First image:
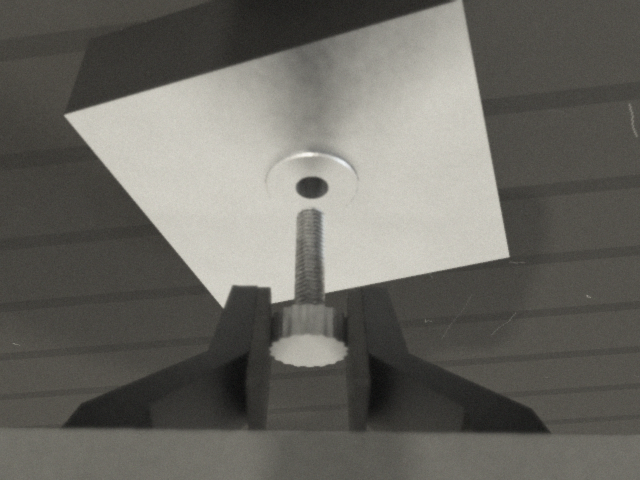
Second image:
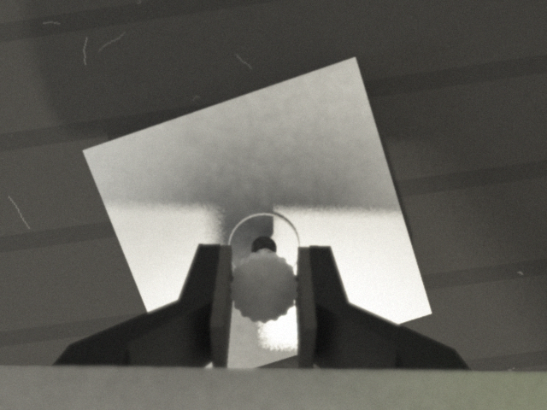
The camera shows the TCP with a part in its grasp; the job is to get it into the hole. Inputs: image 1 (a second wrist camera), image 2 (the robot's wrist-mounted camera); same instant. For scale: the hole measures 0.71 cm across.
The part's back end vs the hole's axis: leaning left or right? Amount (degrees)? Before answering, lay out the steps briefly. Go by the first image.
Tip at [310, 214]
30 mm back along its center line: [308, 350]
If it were straight, that would be at [311, 343]
The difference has a component of 2.6 px left
At about 5.58 px/mm, that's 2.6 / 5.58 = 0.5 mm
Its back end leans asin(0.5 / 30) = 1° that way, so its tip points right
=> left, 1°
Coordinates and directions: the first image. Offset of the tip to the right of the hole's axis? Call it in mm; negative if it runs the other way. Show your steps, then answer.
Tip at [310, 214], hole at [312, 187]
Gap along the axis ≈ 8.1 mm
Pushed straight in, it lands at [310, 185]
Its miss has a component of 1.3 px left
Scale that way ≈ 4.69 px/mm
Offset = 1.3 / 4.69 = 0.3 mm
=> -0.3
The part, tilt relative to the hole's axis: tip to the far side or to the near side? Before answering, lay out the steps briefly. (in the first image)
If it were straight, the part would be seen about 49° from end-on
It's seen about 55° from end-on
Its back end leans 55 - 49 = 6° to the far side, so its tip points to the near side
=> near side
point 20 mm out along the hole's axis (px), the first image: [312, 263]
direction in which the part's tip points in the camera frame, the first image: [0.01, -0.84, 0.55]
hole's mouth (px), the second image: [264, 248]
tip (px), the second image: [264, 259]
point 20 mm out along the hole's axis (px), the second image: [262, 271]
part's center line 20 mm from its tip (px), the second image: [264, 278]
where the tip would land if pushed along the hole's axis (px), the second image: [265, 250]
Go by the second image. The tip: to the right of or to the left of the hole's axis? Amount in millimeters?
right, 0.3 mm
